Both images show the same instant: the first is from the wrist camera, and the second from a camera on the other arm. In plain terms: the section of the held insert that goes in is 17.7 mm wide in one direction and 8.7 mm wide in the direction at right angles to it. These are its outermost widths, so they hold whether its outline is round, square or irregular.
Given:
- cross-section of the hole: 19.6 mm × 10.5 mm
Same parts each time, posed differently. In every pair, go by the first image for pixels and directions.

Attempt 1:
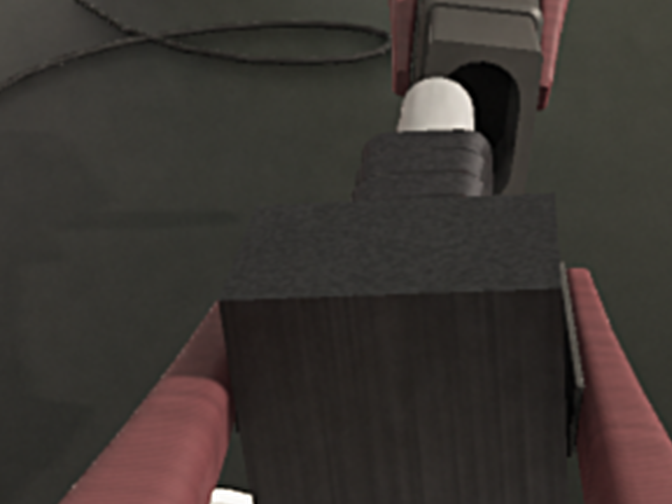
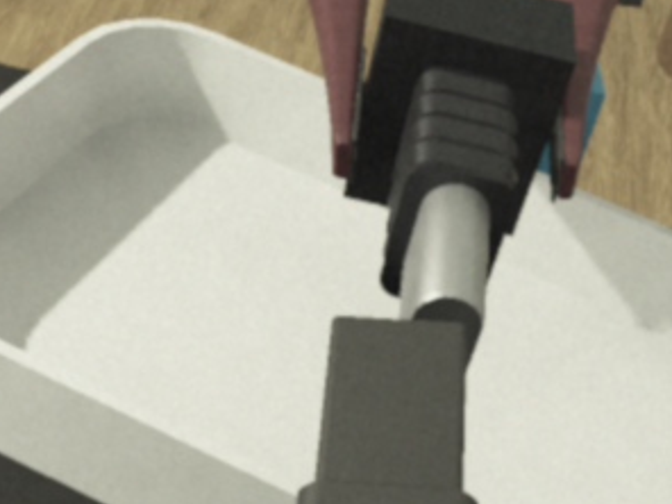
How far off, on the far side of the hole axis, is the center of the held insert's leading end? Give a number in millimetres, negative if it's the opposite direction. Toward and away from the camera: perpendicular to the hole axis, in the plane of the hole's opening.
-0.9

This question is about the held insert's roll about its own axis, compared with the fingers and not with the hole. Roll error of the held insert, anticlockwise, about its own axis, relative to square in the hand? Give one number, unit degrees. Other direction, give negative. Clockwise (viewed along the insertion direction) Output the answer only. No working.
8

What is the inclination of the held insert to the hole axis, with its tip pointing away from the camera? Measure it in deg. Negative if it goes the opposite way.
-7

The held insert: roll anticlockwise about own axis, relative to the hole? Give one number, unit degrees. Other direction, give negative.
10
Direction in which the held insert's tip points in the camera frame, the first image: [0.06, -0.45, 0.89]

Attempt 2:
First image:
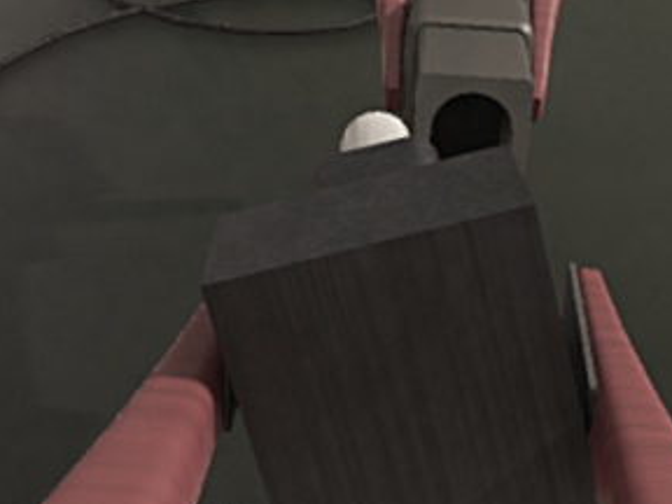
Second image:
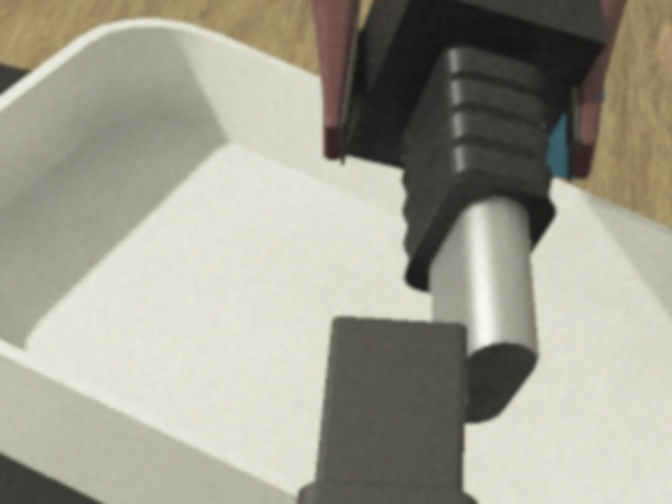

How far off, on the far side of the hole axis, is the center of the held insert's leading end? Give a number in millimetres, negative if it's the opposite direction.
0.9

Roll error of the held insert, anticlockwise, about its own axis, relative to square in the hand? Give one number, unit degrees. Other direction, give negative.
17

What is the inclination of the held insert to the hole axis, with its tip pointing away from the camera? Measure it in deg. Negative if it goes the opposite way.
4

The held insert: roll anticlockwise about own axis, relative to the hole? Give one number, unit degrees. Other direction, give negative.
17
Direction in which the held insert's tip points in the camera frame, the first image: [-0.07, -0.32, 0.94]

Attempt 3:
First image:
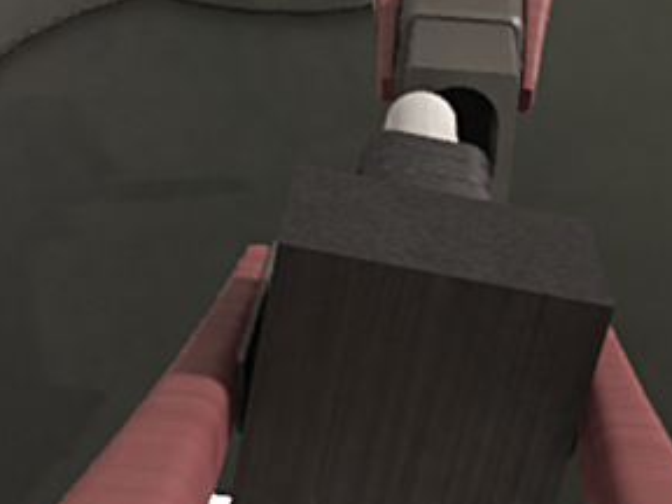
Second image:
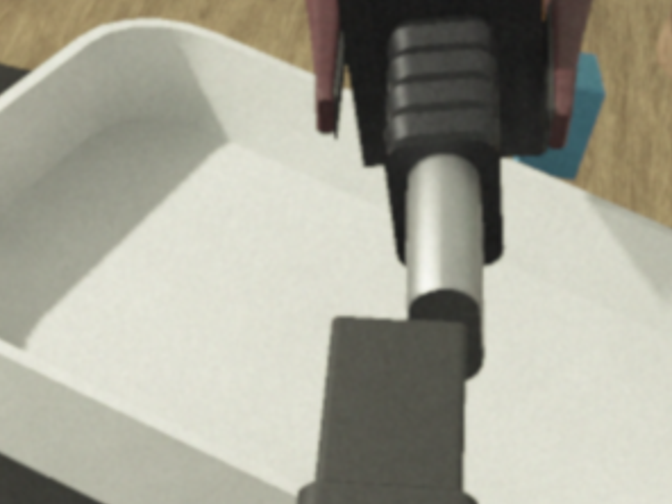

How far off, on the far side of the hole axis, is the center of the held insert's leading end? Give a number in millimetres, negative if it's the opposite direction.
-2.3

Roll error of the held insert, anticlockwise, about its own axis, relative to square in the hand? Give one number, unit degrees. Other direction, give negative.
-8

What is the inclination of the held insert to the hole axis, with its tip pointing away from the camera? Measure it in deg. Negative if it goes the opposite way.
1

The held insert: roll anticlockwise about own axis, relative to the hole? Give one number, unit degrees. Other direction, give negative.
-8
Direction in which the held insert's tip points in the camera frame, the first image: [-0.01, -0.40, 0.92]

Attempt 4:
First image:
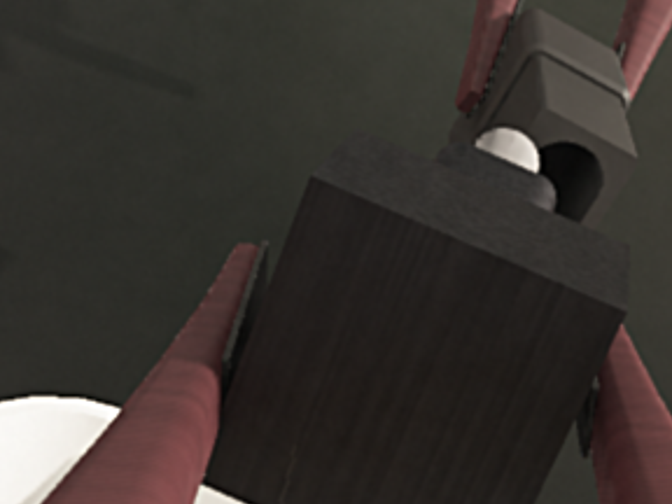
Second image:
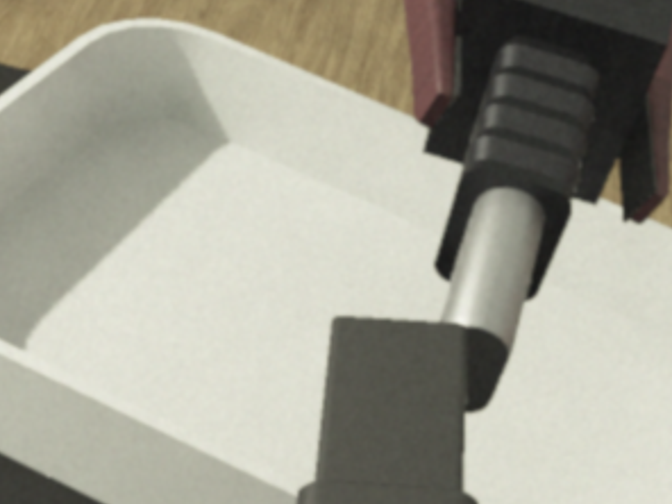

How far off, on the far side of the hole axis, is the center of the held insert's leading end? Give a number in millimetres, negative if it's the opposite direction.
-4.3

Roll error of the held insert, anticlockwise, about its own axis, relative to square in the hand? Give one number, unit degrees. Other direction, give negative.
-18

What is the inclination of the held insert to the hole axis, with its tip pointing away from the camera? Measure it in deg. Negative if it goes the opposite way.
9

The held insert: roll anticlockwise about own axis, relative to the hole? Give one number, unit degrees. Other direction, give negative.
8
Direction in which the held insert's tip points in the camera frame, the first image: [0.16, -0.28, 0.95]

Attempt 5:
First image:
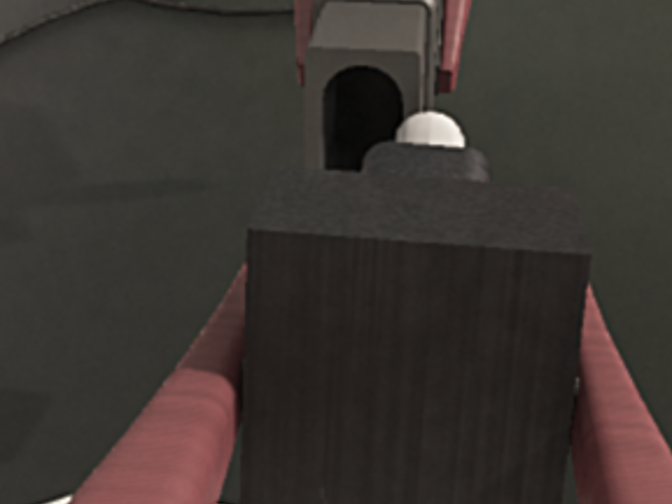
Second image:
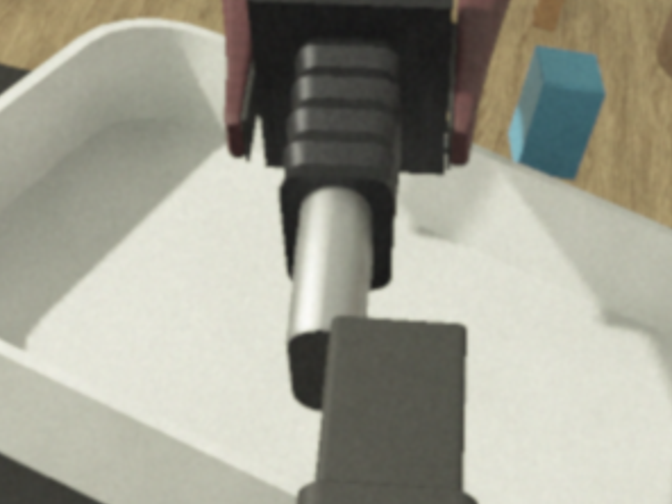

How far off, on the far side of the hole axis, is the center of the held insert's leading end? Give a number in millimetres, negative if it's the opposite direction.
2.4

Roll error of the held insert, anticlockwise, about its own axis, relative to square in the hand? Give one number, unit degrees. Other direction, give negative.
0

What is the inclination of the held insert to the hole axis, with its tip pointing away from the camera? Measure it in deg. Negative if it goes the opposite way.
5

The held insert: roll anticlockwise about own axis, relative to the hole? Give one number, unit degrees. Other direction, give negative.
-2
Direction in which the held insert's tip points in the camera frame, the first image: [0.02, -0.33, 0.95]

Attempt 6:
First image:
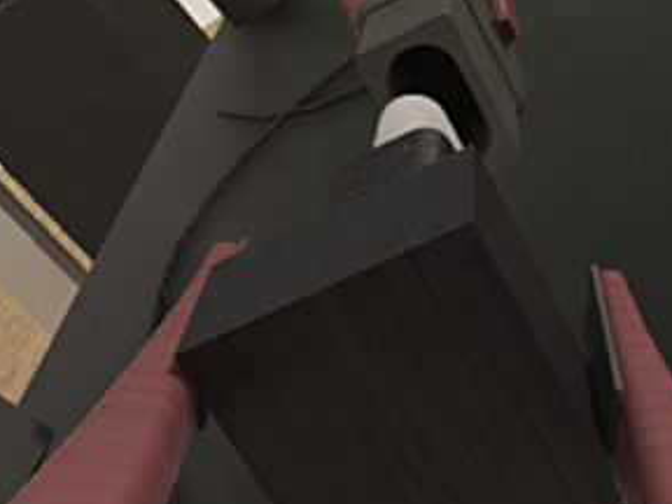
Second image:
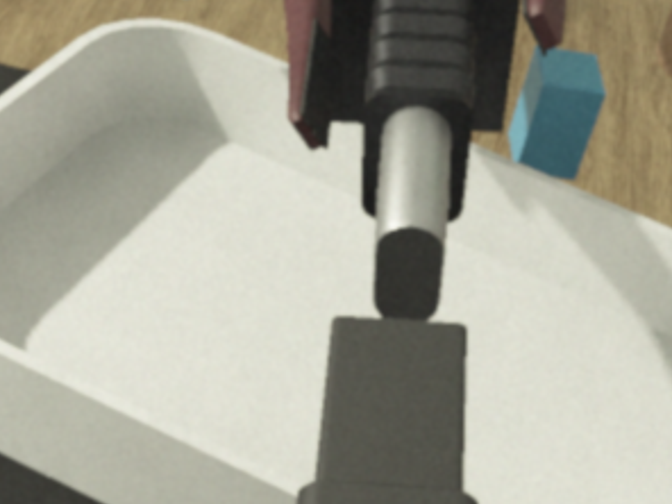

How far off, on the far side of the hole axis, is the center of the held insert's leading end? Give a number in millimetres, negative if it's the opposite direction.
0.2

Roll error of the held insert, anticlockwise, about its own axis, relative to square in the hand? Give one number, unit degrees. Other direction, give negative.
31

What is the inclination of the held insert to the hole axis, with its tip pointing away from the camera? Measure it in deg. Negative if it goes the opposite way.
0

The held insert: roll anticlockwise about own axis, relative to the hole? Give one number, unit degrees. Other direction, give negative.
0
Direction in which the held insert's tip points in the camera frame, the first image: [0.03, -0.40, 0.92]
